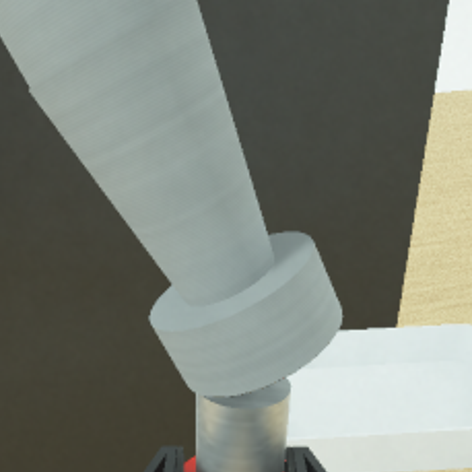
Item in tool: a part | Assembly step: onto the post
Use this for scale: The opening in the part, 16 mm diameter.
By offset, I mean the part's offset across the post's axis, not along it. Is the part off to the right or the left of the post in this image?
The right

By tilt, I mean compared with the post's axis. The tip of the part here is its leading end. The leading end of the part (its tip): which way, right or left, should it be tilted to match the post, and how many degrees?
Left, 27°

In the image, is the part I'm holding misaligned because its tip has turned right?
Yes

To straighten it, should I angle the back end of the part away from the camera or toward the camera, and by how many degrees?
Away from the camera, 4 degrees
